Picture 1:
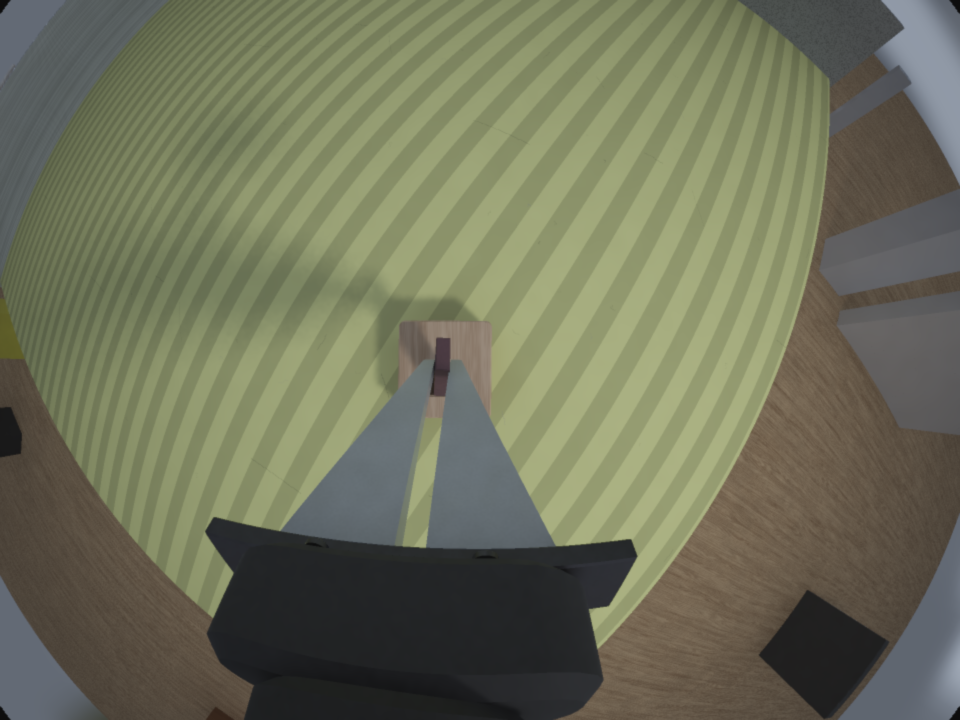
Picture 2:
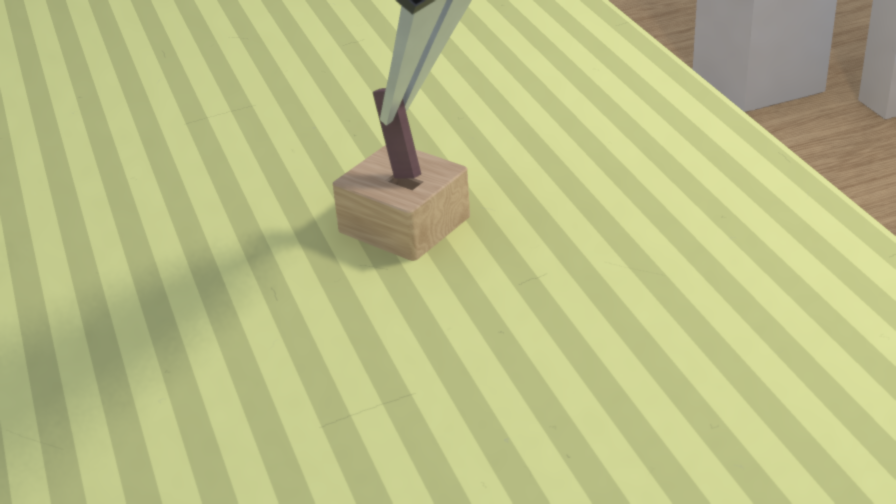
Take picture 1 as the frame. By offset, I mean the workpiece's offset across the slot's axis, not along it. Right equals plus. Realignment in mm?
-2 mm
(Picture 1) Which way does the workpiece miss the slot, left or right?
right
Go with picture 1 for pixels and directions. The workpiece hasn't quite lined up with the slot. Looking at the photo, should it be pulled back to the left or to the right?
It should be pulled back to the left.
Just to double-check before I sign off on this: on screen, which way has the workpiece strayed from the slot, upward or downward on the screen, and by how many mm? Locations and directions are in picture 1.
Downward, 1 mm
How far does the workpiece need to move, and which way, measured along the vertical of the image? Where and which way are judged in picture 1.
1 mm toward the top
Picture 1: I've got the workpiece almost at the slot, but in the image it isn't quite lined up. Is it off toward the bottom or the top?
bottom
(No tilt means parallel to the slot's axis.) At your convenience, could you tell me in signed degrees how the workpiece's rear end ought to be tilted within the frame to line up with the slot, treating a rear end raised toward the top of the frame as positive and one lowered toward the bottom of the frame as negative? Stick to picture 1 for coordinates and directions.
-17°
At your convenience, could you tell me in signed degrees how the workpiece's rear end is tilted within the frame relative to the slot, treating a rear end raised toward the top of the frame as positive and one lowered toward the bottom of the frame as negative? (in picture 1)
+17°
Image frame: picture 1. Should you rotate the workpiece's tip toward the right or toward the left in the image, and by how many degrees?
Toward the right, 7°
